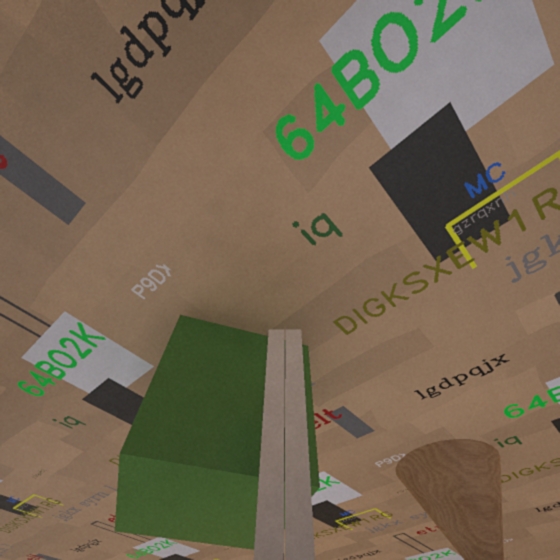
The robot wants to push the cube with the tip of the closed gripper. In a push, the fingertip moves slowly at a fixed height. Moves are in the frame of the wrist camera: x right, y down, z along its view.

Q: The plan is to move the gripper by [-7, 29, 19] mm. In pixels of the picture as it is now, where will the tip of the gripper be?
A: [263, 408]

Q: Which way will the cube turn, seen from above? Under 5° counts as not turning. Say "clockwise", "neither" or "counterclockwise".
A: clockwise

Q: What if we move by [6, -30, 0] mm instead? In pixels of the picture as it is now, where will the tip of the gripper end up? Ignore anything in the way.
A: [303, 243]

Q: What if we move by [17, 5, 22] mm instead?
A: [328, 342]

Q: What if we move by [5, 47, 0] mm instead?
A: [301, 494]

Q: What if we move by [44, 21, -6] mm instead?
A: [436, 416]

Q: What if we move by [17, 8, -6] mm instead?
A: [345, 374]
